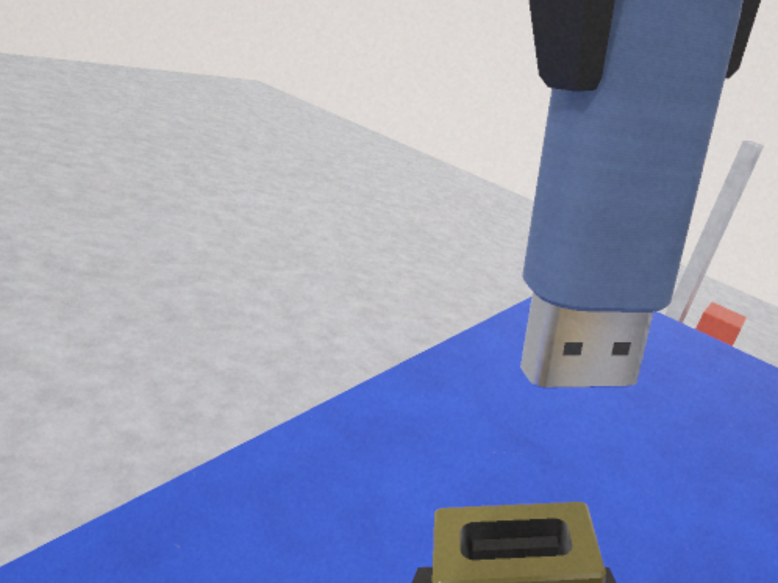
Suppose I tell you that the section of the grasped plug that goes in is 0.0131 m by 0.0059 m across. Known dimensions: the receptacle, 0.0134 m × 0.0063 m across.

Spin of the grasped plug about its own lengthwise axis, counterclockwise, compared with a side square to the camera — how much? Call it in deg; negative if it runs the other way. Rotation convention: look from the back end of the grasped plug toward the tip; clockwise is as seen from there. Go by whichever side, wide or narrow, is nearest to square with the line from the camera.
27.9
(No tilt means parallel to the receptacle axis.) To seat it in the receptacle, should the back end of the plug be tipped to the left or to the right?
left
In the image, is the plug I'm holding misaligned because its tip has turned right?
No
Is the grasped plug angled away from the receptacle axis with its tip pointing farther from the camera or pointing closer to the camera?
closer
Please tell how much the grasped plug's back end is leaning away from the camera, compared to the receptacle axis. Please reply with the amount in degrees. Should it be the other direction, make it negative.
4.1
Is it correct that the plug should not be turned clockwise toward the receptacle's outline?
No
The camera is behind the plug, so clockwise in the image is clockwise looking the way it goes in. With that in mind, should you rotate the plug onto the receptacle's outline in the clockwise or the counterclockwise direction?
Rotate it in the clockwise direction.
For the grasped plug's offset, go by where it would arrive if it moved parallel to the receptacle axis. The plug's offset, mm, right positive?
7 mm
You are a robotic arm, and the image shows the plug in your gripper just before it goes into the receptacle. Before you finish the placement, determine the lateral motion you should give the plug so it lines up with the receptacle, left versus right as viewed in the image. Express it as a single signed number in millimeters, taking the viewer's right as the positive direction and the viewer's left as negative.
-7 mm
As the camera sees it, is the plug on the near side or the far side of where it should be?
the far side
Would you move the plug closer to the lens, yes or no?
Yes
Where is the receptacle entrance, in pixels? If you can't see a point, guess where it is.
(515, 538)
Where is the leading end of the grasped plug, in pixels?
(578, 375)
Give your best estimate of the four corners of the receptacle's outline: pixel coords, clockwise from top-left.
(459, 522), (566, 517), (574, 555), (460, 560)
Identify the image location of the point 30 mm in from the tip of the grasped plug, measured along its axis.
(632, 103)
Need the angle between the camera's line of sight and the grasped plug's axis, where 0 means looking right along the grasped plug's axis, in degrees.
64.7 degrees
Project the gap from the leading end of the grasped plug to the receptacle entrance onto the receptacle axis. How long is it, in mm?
21 mm
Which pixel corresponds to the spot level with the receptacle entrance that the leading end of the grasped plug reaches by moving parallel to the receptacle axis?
(569, 518)
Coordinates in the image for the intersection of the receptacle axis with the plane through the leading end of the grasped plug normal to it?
(518, 391)
